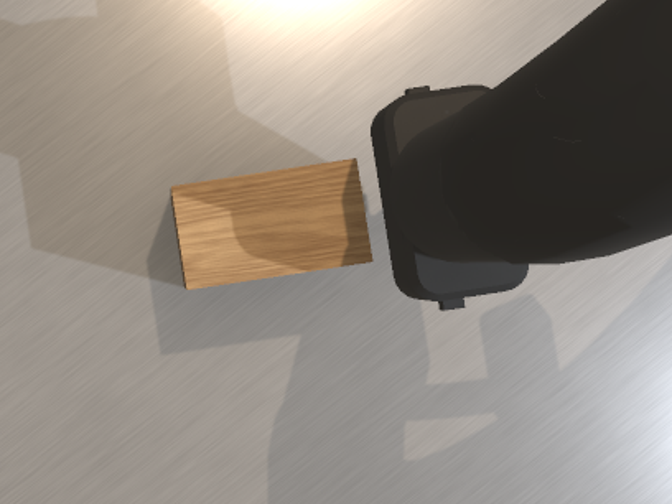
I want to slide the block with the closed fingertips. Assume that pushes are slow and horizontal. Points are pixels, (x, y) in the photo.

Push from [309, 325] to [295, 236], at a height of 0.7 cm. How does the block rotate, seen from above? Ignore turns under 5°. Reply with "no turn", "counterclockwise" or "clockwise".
counterclockwise

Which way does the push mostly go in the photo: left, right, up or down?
up
